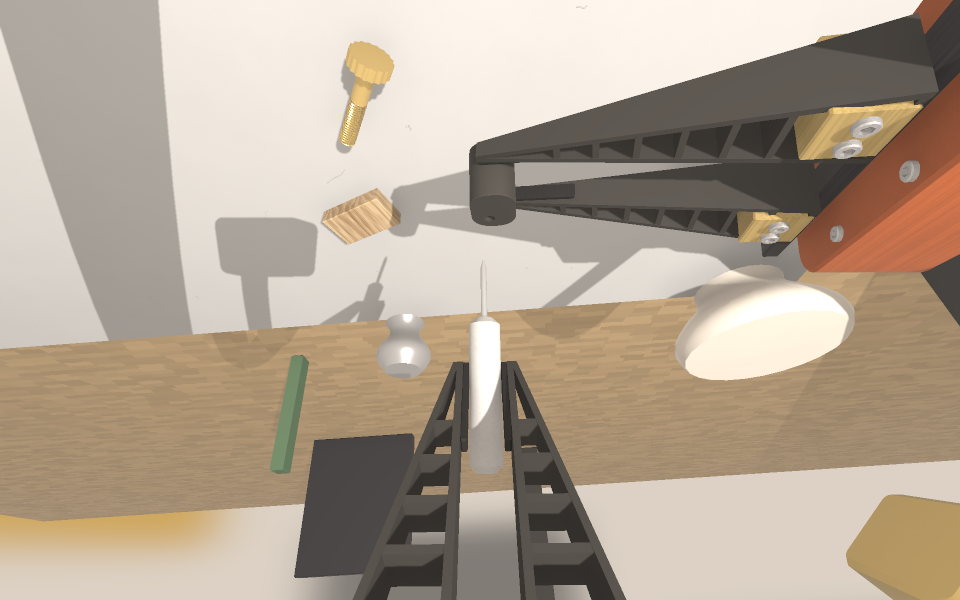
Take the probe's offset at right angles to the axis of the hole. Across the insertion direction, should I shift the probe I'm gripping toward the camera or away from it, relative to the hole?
I should shift it away from the camera.
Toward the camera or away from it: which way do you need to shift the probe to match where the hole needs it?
Away
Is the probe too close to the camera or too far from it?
Too close
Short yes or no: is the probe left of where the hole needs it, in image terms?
Yes
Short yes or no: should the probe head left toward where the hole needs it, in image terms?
No
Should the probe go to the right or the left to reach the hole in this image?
The right
